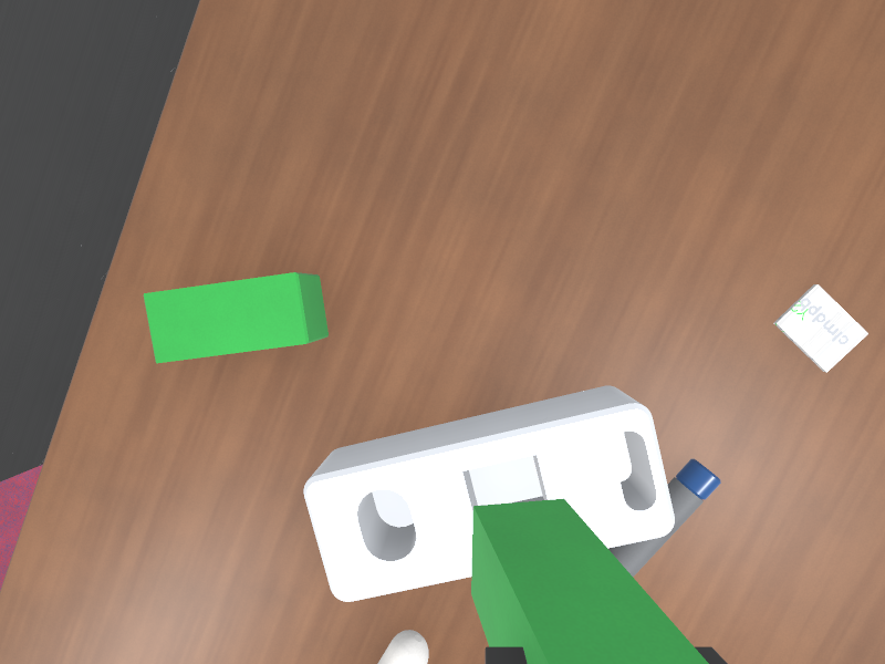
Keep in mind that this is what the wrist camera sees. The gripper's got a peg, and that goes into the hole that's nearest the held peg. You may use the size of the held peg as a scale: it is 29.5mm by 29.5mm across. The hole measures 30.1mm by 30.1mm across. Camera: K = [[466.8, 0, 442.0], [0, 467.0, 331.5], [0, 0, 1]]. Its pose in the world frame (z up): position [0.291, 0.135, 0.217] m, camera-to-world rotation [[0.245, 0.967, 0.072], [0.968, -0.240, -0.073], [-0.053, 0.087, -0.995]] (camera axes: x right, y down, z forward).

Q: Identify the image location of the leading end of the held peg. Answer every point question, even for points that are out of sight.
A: [516, 544]
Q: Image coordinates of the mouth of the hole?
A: [508, 498]
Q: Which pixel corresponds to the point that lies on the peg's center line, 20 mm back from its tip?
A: [541, 587]
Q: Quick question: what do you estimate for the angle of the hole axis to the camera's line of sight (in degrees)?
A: 25
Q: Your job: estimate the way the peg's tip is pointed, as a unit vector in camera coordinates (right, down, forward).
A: [-0.18, -0.14, 0.97]
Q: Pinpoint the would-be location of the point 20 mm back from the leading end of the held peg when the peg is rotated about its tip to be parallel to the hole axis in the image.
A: [524, 584]
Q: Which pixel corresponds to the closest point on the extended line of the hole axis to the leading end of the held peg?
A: [518, 553]
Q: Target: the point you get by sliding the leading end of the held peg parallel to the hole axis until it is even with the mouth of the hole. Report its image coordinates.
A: [506, 492]
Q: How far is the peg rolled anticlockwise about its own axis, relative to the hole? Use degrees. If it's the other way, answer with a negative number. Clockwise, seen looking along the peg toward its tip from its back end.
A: -15
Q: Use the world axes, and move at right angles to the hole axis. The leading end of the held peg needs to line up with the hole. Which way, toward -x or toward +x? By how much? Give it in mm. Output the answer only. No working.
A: 2.9 mm +x
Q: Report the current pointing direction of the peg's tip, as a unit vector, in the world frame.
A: [-0.11, -0.21, -0.97]
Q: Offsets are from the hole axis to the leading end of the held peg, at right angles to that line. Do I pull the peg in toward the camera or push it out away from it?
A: Push it out away from the camera, 2.9 mm.
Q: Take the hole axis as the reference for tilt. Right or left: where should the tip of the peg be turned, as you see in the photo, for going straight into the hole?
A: right
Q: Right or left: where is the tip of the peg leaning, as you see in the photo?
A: left
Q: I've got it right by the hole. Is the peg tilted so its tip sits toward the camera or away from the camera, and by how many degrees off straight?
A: Tip toward the camera, 6°
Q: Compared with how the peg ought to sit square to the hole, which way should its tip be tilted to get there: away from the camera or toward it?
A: Away from the camera
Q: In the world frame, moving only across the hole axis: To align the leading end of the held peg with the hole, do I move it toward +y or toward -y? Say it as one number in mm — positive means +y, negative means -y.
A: 0.0
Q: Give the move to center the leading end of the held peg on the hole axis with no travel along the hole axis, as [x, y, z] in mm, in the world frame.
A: [2.9, 0.0, 0.0]
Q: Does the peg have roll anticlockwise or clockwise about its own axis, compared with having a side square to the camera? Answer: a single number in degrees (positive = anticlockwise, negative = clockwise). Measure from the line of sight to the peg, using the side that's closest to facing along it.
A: -29
